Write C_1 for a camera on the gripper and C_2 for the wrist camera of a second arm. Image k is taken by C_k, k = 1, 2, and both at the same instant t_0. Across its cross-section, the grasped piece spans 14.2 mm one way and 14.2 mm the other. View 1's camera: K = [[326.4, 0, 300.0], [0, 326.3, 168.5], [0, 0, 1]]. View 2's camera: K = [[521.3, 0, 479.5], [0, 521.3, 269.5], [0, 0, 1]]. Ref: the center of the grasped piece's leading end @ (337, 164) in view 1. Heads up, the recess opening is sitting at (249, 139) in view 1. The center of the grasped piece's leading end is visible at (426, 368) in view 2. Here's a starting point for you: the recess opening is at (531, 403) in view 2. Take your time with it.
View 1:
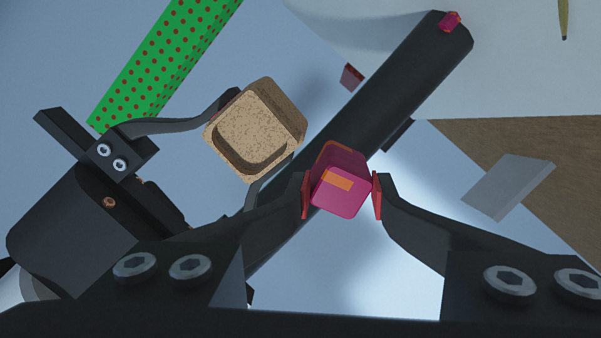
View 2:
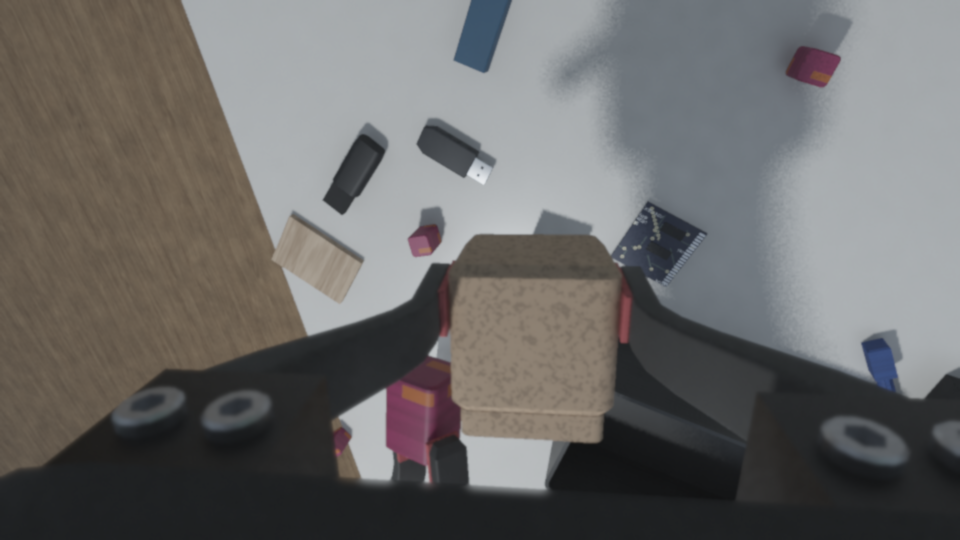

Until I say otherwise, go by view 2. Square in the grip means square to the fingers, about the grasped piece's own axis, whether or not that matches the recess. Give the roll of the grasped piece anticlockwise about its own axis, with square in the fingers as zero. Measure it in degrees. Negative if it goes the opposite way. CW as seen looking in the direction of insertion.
-28
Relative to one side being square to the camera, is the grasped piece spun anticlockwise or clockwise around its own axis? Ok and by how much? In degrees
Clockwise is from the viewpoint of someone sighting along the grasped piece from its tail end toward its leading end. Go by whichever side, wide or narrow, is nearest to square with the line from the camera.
Anticlockwise, 35°
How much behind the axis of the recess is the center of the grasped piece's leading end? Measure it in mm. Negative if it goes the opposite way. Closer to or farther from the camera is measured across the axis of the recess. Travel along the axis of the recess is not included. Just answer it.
21
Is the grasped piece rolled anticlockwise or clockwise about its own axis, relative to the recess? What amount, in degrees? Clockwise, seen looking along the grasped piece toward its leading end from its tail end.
Anticlockwise, 24°
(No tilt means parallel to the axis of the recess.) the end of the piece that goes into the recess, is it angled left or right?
right
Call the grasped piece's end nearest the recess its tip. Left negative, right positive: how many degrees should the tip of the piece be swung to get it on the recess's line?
-4°
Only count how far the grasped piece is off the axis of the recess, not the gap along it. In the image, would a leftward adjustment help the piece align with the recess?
No
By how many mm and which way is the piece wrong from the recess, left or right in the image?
22 mm left
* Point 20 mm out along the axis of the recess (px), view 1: (232, 159)
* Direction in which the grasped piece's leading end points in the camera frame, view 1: [0.04, -0.42, 0.91]
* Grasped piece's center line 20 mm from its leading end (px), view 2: (423, 443)
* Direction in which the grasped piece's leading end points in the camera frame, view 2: [0.06, -0.96, -0.27]
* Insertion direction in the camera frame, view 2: [-0.01, -0.96, -0.27]
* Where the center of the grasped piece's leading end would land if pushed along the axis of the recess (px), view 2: (425, 358)
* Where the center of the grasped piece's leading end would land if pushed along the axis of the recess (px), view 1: (337, 161)
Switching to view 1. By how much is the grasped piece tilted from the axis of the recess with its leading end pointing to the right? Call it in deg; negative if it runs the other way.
-4
